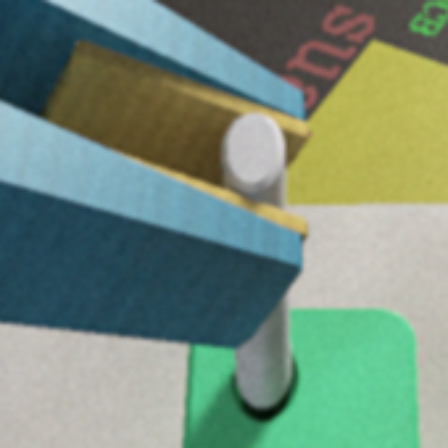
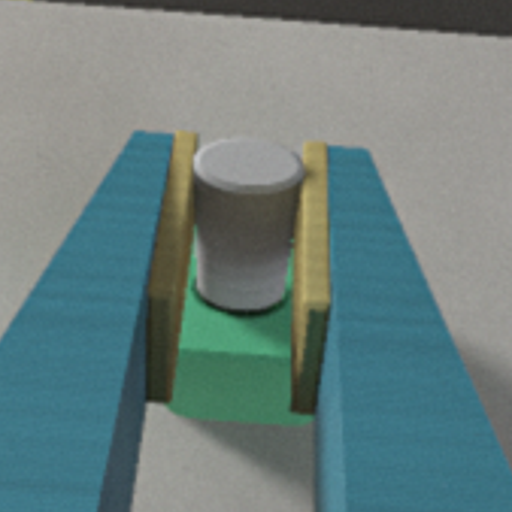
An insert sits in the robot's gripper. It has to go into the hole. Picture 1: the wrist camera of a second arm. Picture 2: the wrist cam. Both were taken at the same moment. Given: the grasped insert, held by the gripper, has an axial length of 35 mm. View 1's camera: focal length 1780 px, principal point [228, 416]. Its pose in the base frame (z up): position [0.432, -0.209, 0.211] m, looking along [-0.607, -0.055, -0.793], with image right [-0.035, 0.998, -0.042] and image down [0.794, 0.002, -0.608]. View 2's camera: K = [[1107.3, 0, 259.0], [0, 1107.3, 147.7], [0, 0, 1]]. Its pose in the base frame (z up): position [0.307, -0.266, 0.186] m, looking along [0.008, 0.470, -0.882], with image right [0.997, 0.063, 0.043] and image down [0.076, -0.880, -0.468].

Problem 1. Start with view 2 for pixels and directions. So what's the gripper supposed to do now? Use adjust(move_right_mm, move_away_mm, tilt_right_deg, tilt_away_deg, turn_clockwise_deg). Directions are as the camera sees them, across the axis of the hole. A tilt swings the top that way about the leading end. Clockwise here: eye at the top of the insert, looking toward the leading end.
adjust(0.0, 0.1, 0, 0, 0)
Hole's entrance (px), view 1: [264, 378]
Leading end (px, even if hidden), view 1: [263, 372]
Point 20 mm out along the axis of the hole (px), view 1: [259, 258]
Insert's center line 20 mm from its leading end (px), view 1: [257, 250]
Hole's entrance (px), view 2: [240, 290]
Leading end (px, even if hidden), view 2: [240, 287]
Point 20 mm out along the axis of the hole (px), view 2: [245, 225]
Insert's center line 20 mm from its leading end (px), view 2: [245, 223]
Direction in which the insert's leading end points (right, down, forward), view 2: [-0.04, 0.46, 0.88]
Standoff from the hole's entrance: 1.1 mm
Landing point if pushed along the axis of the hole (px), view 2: [240, 290]
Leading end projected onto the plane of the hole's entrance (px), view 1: [264, 378]

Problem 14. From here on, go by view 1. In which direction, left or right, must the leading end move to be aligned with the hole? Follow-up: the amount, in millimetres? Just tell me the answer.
0.1 mm right
